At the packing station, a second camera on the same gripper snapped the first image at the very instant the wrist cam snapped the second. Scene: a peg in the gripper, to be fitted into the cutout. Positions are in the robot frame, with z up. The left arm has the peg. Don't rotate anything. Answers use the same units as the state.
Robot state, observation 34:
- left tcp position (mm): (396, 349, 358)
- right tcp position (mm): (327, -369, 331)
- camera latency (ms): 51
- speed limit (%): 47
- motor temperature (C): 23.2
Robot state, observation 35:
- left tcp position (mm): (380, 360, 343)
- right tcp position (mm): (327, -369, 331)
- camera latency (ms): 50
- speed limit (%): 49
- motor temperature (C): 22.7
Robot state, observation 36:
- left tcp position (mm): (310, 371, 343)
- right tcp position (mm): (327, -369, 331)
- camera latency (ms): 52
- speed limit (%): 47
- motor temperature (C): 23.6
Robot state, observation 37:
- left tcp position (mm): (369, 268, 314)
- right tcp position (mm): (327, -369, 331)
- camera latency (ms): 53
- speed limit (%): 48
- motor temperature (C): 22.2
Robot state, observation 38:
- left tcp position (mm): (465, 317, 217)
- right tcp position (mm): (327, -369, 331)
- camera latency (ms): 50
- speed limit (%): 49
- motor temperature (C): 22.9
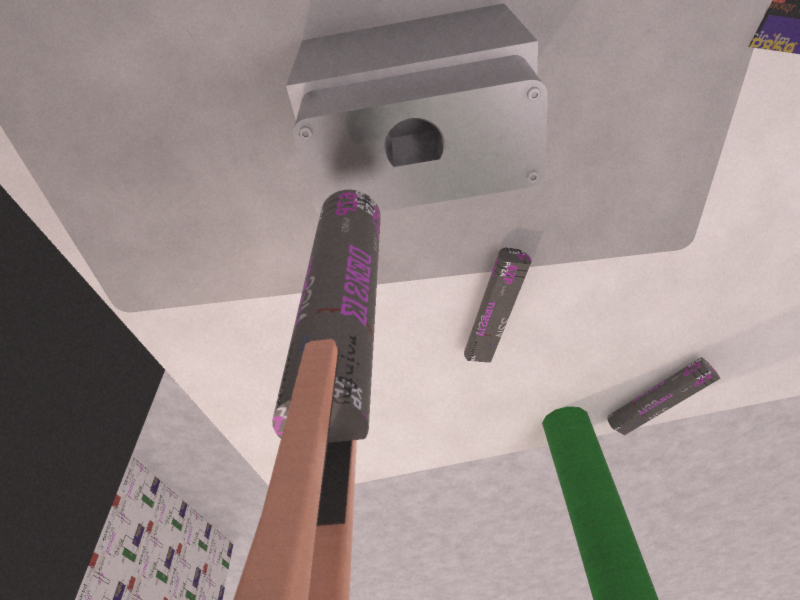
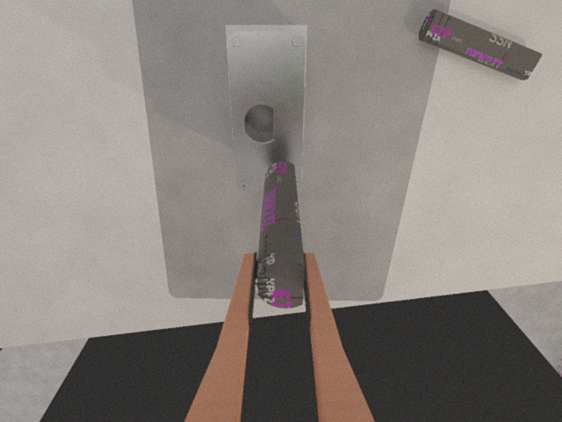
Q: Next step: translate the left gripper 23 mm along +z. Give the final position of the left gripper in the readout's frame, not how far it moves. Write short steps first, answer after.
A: Now at (465, 317, 217)
Move by (0, 0, 23)
x: 465 + 0 = 465
y: 317 + 0 = 317
z: 217 + 23 = 240
Answer: (465, 317, 240)
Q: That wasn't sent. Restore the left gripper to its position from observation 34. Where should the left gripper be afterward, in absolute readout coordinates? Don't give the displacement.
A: (396, 349, 358)
